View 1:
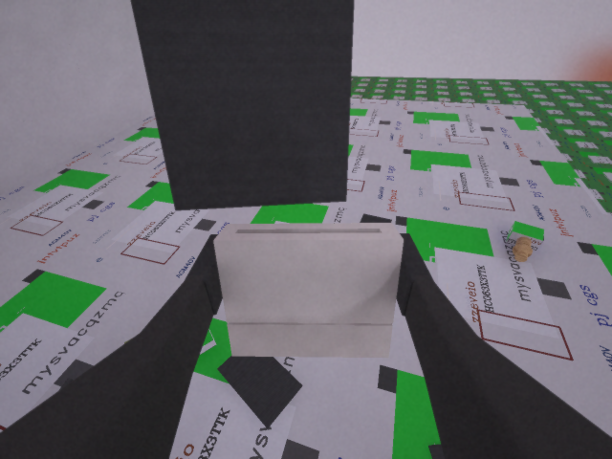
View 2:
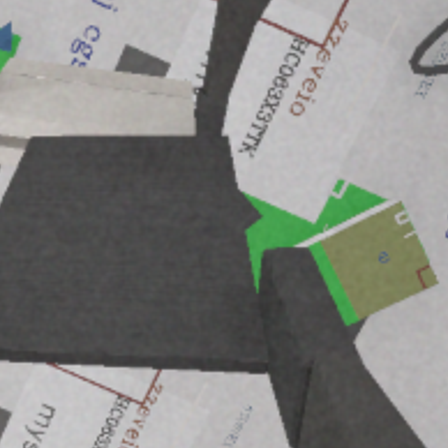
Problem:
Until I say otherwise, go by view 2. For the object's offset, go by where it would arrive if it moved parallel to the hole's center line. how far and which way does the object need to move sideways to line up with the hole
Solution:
12 mm left

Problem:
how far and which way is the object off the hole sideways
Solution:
12 mm right

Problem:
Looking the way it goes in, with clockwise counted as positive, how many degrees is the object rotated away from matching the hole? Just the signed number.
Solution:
-9

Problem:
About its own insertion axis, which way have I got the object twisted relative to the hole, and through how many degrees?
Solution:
Counterclockwise, through 9 degrees.

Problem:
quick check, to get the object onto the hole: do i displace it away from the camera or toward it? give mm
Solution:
away from the camera, 12 mm

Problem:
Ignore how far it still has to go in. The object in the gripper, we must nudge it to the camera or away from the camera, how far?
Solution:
Away from the camera, 12 mm.

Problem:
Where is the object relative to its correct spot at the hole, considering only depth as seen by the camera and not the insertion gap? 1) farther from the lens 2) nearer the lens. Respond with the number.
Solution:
2
